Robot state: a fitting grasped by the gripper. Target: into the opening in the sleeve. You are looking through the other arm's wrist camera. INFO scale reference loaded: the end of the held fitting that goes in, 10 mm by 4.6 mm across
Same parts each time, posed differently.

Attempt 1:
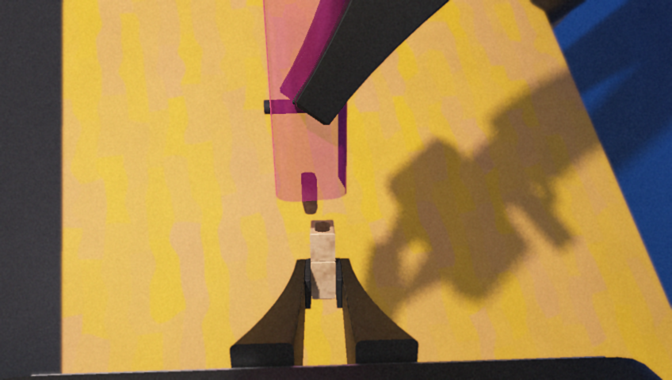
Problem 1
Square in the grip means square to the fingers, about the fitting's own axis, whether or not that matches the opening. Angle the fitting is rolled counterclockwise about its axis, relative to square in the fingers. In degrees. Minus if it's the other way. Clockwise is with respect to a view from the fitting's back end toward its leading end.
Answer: -4.1

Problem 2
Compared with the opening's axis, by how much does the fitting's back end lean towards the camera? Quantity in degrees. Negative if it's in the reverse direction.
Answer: 5.9
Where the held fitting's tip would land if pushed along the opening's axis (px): (310, 226)
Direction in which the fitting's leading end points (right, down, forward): [0.01, 0.93, 0.36]

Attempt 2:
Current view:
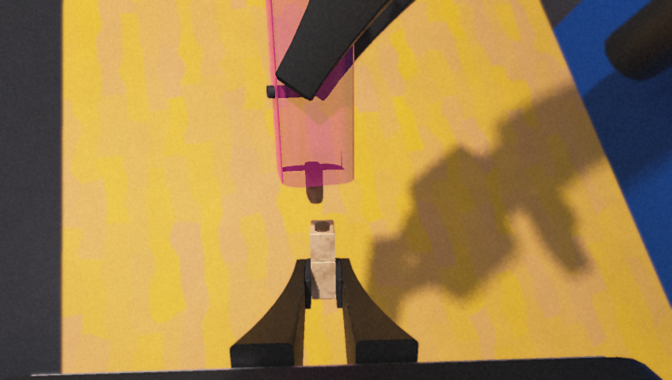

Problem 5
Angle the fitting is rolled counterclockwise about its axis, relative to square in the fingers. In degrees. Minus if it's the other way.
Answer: 18.1

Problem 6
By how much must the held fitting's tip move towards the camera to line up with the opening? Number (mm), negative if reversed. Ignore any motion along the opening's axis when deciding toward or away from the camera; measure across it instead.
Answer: -2.9

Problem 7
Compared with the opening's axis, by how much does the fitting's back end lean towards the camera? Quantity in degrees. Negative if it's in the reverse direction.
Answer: 2.8
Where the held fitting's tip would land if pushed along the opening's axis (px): (315, 229)
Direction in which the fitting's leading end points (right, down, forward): [0.02, 0.95, 0.31]
